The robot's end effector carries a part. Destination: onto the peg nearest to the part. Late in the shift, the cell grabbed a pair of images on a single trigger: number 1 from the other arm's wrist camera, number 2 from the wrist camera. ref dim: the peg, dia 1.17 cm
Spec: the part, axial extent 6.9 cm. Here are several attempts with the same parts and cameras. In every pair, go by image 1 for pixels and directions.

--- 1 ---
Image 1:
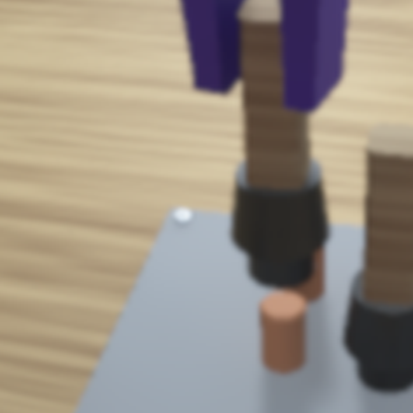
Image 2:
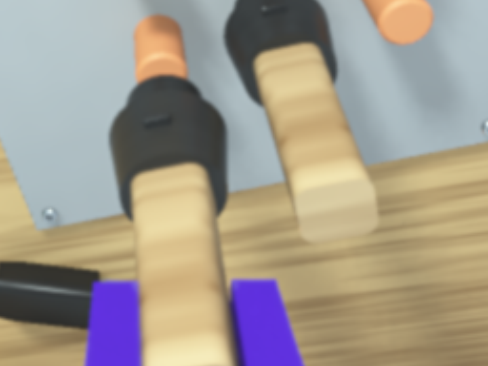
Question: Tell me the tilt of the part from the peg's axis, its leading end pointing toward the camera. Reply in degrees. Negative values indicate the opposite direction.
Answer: 0

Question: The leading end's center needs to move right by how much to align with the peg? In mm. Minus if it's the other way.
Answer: 0.0

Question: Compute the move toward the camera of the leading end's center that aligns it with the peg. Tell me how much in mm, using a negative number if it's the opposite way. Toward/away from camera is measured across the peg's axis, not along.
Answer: 0.0

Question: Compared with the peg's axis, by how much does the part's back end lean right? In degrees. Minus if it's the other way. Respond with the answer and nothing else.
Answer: 0
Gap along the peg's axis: 10.9 mm

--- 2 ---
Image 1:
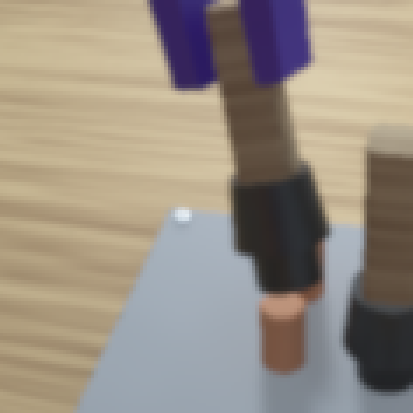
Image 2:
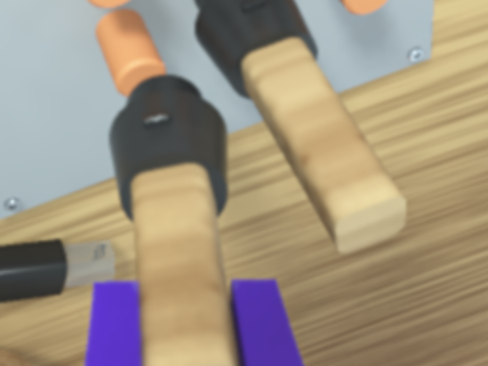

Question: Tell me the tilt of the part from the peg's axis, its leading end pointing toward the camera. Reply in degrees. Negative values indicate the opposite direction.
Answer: +17

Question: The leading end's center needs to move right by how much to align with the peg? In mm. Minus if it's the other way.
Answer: -2.2

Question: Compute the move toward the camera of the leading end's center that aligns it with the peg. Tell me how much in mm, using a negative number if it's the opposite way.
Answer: -1.4

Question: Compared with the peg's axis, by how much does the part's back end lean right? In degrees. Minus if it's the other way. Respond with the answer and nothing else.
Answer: -9
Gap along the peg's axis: 8.0 mm

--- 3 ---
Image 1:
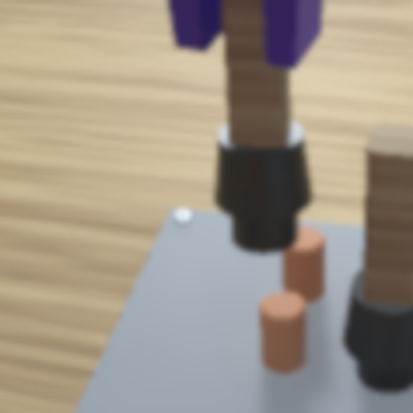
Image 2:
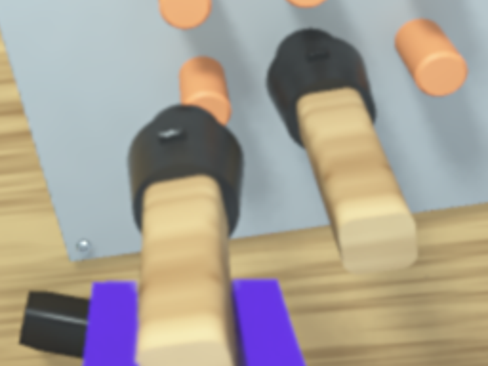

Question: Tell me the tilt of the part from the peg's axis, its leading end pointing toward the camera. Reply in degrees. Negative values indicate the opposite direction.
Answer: +6

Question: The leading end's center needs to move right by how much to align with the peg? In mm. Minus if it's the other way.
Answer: +3.6

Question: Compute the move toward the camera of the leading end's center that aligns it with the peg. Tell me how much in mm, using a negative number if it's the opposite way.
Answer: +6.3

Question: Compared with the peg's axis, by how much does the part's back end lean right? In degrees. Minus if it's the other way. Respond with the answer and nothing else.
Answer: 0
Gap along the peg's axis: 15.9 mm

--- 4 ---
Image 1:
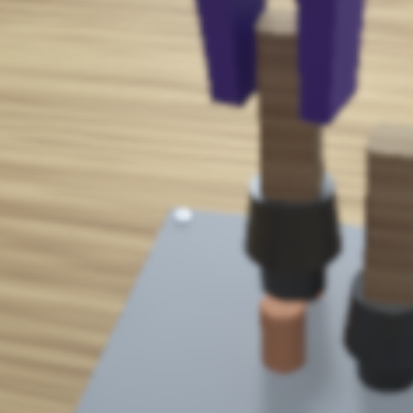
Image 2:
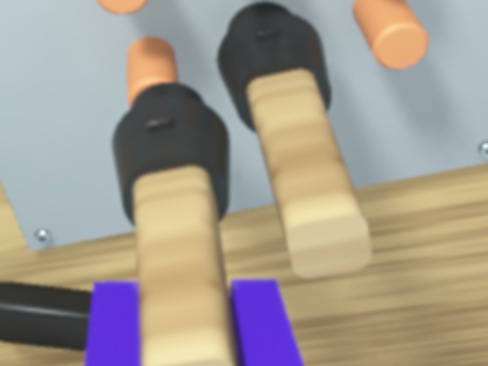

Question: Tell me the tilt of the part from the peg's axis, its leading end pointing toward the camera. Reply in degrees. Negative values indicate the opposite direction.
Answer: +2

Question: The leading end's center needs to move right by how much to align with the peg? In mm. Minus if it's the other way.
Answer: -2.9

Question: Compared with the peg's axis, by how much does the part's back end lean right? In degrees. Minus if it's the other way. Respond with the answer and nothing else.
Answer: 0
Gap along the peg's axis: 6.3 mm

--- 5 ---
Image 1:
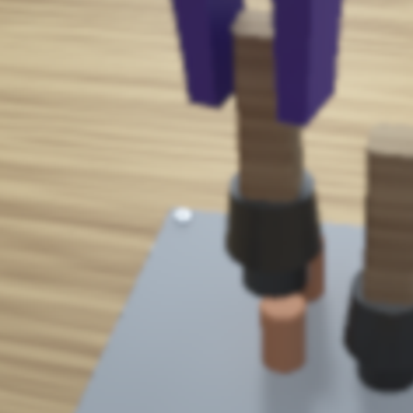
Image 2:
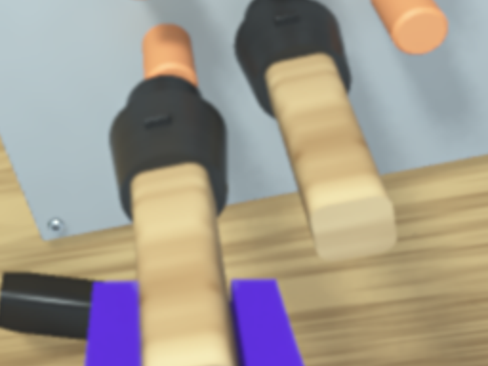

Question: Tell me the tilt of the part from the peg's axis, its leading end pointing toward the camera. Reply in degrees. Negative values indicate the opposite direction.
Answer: 0

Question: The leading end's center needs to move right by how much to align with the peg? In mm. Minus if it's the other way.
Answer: +1.6

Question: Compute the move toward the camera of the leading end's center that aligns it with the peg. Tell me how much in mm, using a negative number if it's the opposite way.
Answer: +1.0

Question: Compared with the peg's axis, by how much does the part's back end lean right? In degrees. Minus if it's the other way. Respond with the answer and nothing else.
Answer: 0
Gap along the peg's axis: 7.0 mm

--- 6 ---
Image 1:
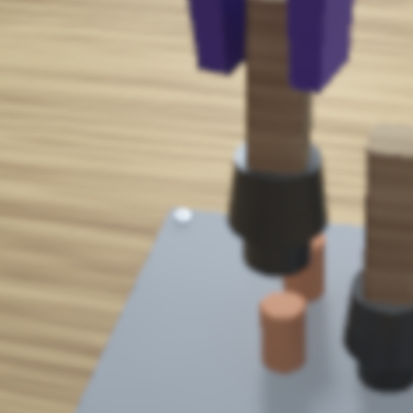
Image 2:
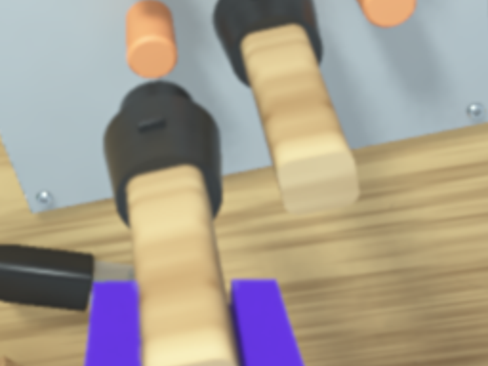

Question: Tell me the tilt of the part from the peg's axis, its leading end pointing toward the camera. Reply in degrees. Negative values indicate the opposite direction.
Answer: +1

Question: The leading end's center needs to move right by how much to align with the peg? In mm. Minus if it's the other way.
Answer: +1.0

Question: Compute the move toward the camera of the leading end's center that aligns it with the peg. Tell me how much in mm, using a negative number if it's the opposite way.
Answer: -2.7

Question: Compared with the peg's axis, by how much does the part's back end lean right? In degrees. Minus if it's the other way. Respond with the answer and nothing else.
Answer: +2
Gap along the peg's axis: 16.4 mm
